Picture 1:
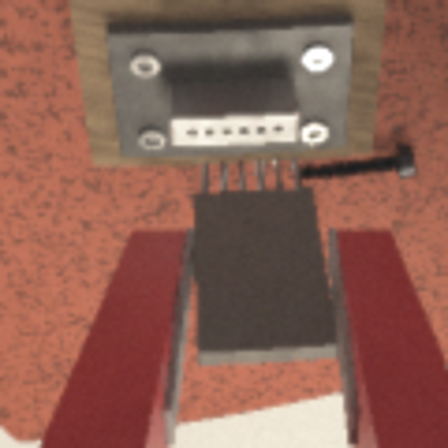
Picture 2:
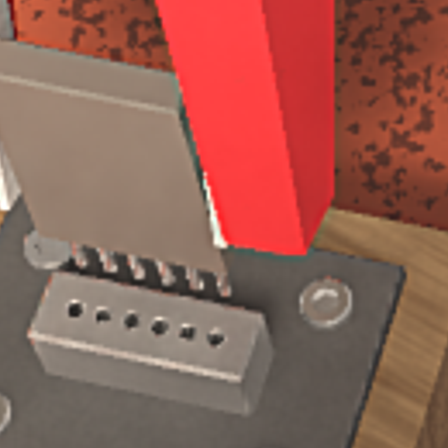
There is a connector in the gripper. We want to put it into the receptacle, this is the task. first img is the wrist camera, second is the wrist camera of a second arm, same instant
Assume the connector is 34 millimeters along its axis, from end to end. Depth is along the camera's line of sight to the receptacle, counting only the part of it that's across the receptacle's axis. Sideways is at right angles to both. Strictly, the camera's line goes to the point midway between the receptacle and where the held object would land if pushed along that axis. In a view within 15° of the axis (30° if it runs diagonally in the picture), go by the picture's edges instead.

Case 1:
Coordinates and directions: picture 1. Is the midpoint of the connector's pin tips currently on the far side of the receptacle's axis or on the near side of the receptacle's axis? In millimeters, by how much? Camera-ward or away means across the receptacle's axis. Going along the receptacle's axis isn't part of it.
1.1 mm to the near side

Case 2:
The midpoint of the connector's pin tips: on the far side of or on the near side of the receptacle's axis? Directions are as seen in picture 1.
Near side

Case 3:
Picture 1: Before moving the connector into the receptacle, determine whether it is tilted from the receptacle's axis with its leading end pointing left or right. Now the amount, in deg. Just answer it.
0.4° right

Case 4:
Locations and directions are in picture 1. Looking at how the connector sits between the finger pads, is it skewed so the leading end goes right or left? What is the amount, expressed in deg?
4.1° left

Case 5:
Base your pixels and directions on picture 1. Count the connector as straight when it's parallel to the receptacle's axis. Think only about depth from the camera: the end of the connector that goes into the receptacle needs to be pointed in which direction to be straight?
Toward the camera

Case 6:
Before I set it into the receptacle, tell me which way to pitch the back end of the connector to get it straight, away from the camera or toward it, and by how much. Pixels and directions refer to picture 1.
Away from the camera by 1.6°
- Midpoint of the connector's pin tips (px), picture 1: (250, 162)
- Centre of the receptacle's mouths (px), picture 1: (235, 131)
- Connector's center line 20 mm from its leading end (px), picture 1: (259, 269)
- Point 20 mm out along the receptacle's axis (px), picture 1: (244, 233)
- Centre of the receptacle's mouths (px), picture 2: (145, 323)
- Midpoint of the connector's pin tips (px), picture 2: (154, 276)
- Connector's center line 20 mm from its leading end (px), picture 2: (114, 162)
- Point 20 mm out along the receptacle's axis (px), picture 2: (105, 220)
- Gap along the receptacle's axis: 7.7 mm
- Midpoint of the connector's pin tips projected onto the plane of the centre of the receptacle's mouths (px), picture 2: (168, 314)
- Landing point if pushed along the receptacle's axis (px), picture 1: (246, 125)

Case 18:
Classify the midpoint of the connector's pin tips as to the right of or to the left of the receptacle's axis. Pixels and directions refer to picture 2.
Right

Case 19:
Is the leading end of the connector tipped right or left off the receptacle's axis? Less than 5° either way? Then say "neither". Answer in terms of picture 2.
neither
